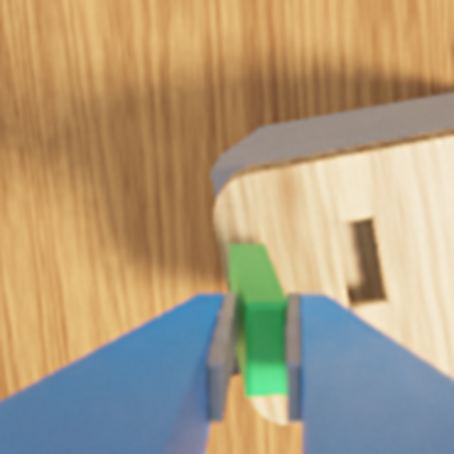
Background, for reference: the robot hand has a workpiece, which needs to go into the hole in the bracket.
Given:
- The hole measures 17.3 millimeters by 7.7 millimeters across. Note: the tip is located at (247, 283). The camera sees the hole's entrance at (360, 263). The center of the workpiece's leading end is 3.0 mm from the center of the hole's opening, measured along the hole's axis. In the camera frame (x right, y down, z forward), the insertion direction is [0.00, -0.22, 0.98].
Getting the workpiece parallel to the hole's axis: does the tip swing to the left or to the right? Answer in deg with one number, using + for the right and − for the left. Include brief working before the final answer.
Tip at (247, 283)
30 mm back along its center line: (263, 339)
If it were straight, that would be at (239, 326)
The difference has a component of 24.2 px to the right
At about 6.08 px/mm, that's 24.2 / 6.08 = 4.0 mm
Its back end leans asin(4.0 / 30) = 8° that way, so its tip points to the left
Answer: +8

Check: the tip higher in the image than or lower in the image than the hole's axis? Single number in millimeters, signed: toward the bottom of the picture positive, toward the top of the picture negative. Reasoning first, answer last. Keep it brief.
Tip at (247, 283), hole at (360, 263)
Gap along the axis ≈ 3.0 mm
Pushed straight in, it lands at (248, 279)
Its miss has a component of 16.4 px toward the bottom of the picture
Scale that way ≈ 4.96 px/mm
Offset = 16.4 / 4.96 = 3.3 mm
Answer: +3.3

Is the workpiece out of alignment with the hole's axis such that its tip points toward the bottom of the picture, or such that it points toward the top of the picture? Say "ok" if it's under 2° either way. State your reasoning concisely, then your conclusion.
Tip at (247, 283)
30 mm back along its center line: (263, 339)
If it were straight, that would be at (239, 326)
The difference has a component of 13.8 px toward the bottom of the picture
At about 5.84 px/mm, that's 13.8 / 5.84 = 2.4 mm
Its back end leans asin(2.4 / 30) = 5° that way, so its tip points toward the top of the picture
Answer: up

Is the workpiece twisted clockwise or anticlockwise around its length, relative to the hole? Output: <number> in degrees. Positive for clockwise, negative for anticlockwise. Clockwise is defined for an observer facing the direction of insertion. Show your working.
Across its tip, its midline runs from (234, 283) to (260, 282)
Matched to the hole, that would run from (234, 286) to (259, 280)
So it's rolled about 10° clockwise
Answer: +10
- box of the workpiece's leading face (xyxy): [234, 246, 260, 319]
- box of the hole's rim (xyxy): [333, 217, 387, 308]
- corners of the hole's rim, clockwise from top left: (333, 224), (373, 217), (387, 301), (348, 308)
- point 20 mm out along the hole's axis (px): (368, 287)
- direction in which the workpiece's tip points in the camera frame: [-0.13, -0.29, 0.95]
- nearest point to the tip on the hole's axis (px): (361, 266)
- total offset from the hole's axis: 22.4 mm
